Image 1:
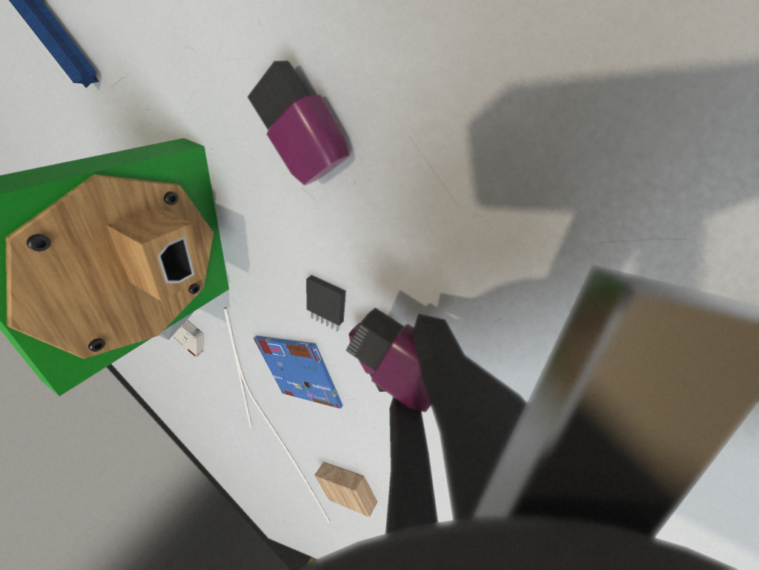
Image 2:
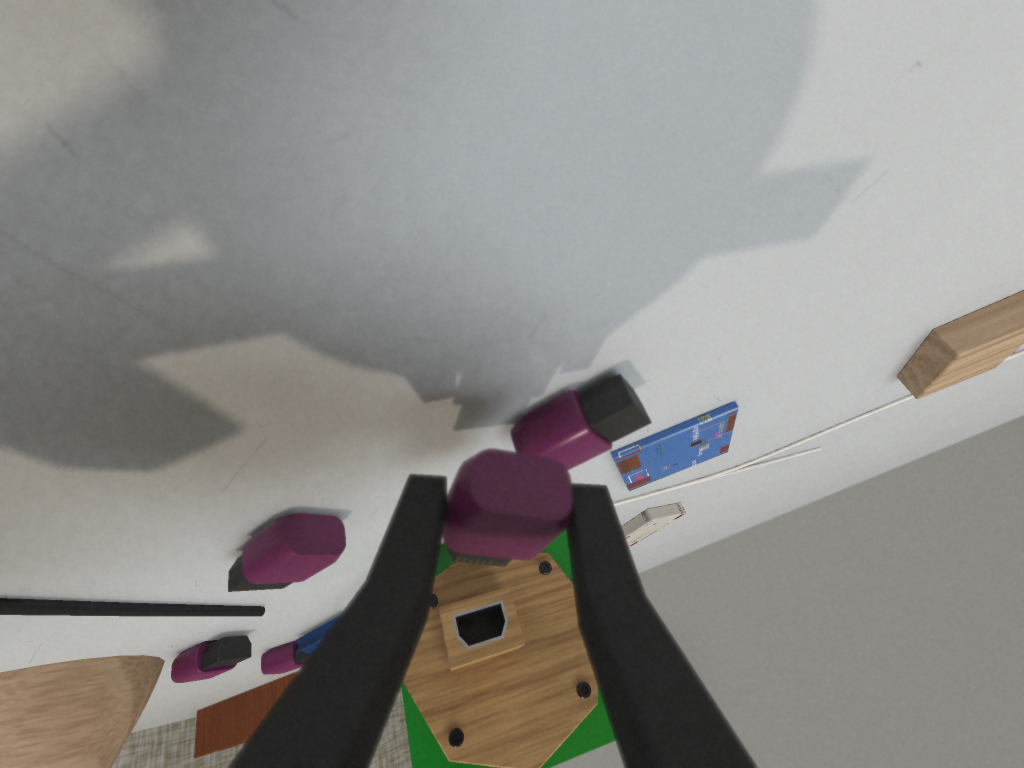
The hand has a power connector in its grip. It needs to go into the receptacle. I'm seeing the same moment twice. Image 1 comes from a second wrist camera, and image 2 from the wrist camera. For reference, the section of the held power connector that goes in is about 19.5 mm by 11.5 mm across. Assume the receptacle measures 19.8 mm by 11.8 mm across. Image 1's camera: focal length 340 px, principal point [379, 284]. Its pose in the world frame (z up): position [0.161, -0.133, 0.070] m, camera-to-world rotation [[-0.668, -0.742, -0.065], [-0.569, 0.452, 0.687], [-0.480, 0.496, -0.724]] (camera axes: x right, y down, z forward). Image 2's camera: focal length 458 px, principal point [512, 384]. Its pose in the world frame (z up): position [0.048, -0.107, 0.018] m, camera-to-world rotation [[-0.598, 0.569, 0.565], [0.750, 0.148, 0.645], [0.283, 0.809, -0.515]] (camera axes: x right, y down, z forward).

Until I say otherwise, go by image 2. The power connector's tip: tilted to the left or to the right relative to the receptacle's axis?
Left
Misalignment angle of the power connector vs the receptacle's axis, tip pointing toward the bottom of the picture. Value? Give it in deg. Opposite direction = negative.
3
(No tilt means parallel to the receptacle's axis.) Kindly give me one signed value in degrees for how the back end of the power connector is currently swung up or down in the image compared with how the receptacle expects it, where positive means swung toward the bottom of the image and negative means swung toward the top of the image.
-3°
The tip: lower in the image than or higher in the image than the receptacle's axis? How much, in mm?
9 mm higher
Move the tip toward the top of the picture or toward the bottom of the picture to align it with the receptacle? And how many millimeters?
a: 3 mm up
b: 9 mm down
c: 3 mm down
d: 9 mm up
b
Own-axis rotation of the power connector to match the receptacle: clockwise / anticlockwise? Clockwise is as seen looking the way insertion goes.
Anticlockwise
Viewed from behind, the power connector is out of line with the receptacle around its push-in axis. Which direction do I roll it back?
Counterclockwise
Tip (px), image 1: [358, 331]
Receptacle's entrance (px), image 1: [176, 262]
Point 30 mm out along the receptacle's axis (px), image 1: [224, 289]
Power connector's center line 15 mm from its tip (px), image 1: [391, 353]
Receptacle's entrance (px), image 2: [481, 625]
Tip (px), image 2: [480, 541]
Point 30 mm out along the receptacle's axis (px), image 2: [487, 614]
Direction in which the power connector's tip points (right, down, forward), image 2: [-0.29, 0.58, 0.76]
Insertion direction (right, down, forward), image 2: [-0.13, 0.56, 0.82]
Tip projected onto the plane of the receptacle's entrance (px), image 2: [465, 602]
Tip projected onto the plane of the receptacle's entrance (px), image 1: [194, 245]
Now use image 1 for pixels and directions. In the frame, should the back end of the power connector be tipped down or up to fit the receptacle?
up
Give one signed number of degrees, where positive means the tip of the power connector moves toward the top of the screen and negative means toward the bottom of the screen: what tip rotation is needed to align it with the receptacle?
-6
